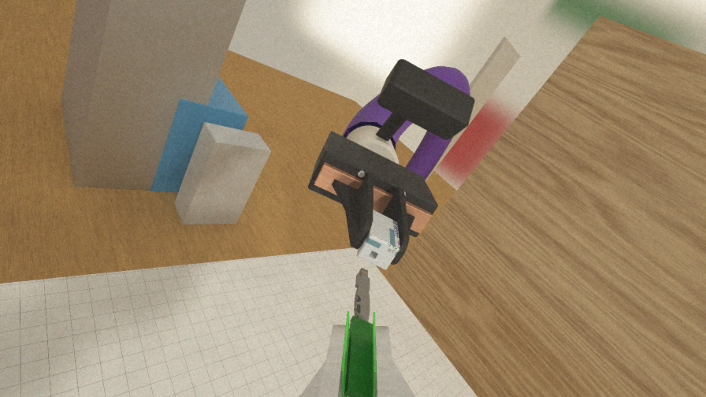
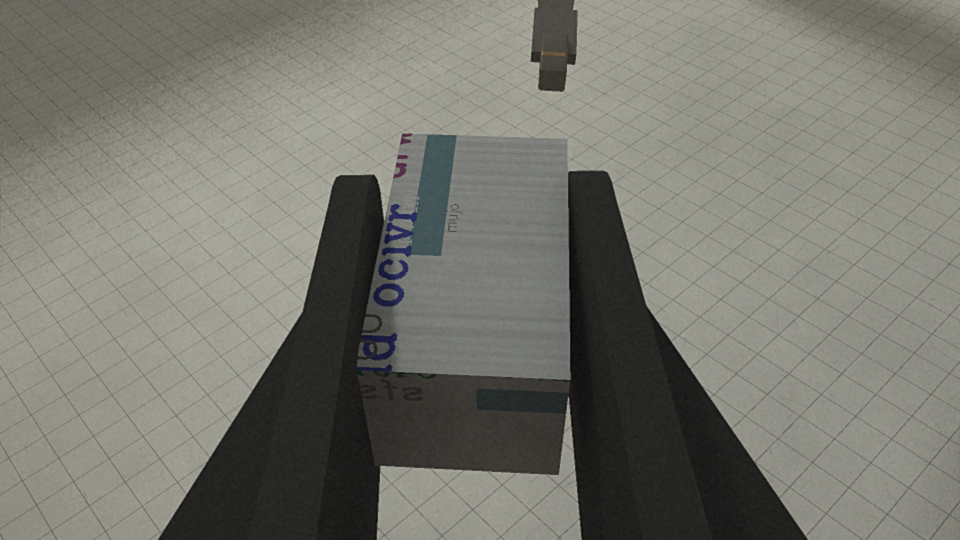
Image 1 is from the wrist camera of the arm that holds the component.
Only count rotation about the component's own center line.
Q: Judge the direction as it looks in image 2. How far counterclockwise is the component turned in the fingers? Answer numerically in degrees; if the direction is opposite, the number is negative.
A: 25.7
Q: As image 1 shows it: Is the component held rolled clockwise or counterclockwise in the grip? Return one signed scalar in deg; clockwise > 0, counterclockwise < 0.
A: 25.7
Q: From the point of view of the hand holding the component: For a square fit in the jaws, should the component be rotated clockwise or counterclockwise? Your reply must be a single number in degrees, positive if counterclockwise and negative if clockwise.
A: 25.7
